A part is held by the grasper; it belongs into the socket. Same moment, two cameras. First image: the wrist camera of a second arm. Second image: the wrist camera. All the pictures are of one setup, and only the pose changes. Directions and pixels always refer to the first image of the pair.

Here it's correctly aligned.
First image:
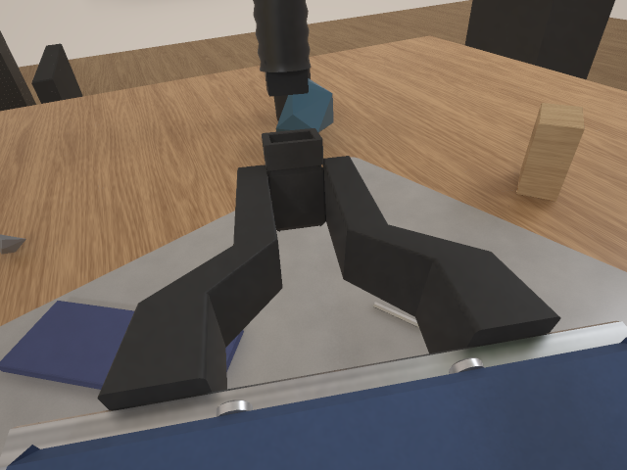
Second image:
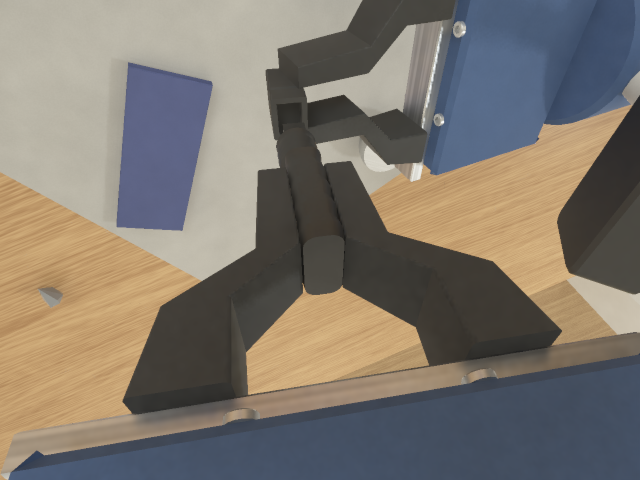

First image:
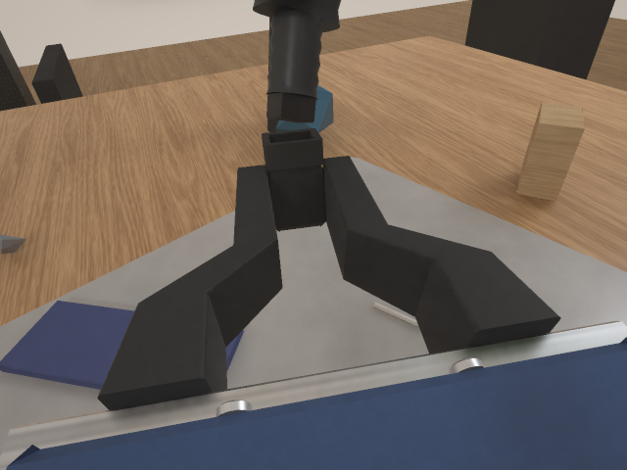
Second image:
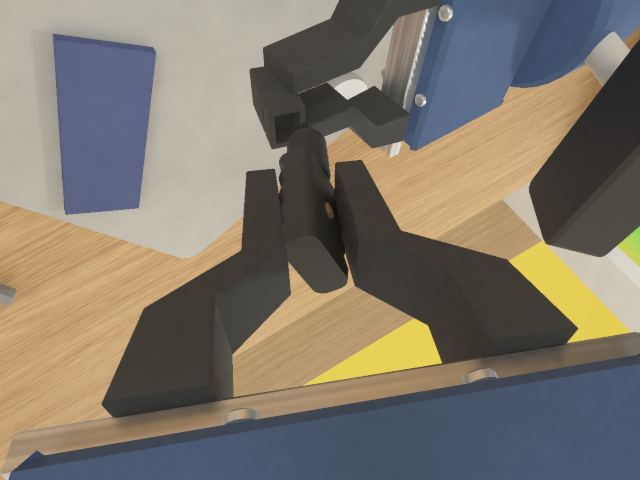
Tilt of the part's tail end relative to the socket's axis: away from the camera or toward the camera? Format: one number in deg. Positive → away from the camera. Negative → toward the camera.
+17
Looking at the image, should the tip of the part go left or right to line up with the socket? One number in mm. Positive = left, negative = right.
+0.2
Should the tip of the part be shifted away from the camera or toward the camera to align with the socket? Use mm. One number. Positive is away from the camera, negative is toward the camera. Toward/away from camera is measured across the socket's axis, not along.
+4.3
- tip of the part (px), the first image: [290, 120]
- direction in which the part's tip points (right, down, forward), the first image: [-0.09, 0.98, 0.20]
